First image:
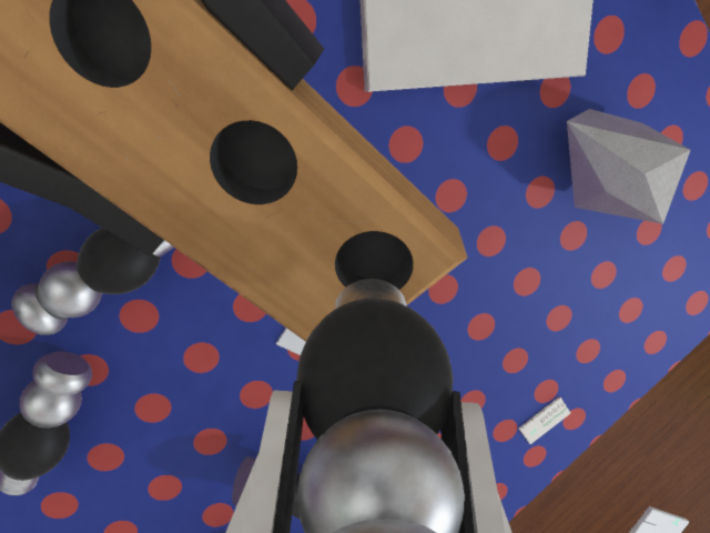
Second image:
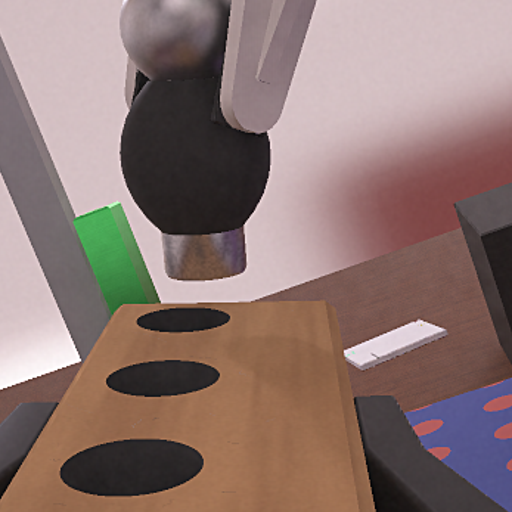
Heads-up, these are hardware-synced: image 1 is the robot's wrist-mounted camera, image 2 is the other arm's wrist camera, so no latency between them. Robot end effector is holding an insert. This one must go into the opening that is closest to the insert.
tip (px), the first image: (370, 307)
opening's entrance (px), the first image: (374, 265)
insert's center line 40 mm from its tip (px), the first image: (379, 477)
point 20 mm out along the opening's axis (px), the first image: (374, 324)
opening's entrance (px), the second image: (183, 319)
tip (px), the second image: (206, 271)
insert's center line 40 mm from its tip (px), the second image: (185, 40)
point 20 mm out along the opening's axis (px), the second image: (178, 208)
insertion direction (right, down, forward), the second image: [0.01, 0.96, 0.29]
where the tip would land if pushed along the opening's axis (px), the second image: (208, 314)
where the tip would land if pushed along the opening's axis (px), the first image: (370, 286)
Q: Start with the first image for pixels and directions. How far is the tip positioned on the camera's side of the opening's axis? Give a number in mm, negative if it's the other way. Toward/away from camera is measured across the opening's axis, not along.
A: -5.2
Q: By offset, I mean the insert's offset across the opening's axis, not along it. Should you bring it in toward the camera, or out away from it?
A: In toward the camera
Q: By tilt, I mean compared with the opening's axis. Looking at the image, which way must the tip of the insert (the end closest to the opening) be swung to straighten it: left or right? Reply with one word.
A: right
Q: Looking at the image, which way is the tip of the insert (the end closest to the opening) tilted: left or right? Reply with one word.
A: left
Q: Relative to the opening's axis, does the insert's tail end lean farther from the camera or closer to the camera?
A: closer
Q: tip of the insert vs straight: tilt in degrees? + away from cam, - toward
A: +2°
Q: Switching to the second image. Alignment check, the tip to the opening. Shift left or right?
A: left
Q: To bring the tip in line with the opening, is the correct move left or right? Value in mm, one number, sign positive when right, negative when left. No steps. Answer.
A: -4.5
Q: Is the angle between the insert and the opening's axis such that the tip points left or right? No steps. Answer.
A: right
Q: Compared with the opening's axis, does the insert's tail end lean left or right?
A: left
